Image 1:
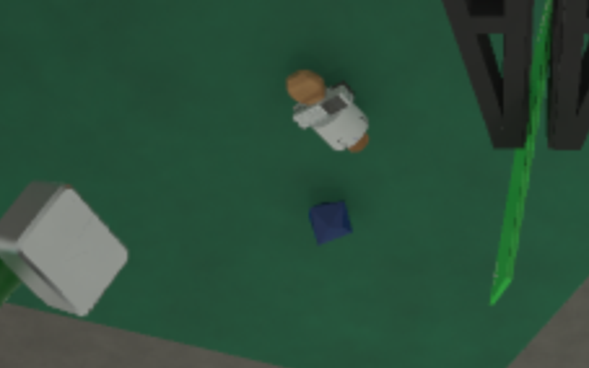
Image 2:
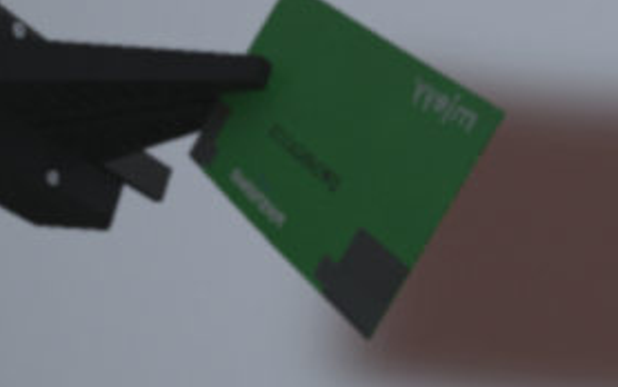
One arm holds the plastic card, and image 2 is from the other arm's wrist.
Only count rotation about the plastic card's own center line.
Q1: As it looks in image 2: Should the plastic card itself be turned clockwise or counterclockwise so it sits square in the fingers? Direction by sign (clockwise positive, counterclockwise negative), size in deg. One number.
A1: 10

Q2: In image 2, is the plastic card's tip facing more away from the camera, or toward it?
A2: Toward

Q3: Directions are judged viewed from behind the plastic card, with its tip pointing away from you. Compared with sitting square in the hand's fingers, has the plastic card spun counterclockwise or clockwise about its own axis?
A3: Clockwise

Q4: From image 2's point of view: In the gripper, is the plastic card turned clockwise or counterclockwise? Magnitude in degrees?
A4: Counterclockwise, 10°

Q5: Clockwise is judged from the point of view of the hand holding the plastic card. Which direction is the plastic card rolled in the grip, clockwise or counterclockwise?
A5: Clockwise
